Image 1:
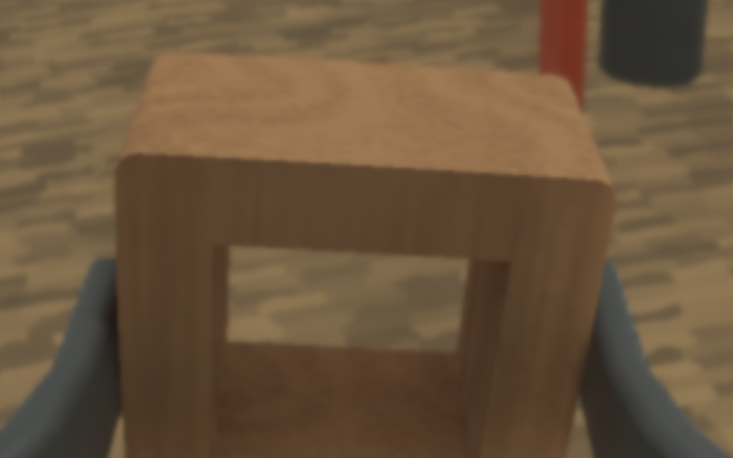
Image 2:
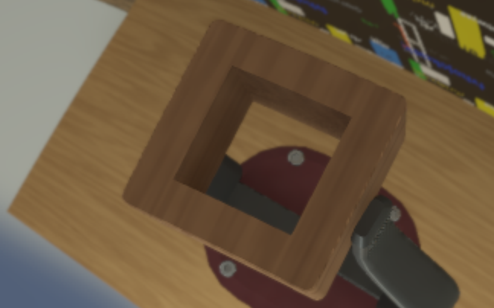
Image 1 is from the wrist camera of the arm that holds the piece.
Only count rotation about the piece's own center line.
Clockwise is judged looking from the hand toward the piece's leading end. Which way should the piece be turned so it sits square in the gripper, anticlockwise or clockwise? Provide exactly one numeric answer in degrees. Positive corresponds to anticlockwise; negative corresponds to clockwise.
+4

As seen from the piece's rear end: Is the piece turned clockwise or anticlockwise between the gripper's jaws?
Clockwise

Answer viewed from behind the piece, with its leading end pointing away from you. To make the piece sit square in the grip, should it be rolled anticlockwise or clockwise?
Anticlockwise

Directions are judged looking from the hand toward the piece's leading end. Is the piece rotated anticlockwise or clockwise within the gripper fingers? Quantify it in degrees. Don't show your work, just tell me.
4 degrees clockwise
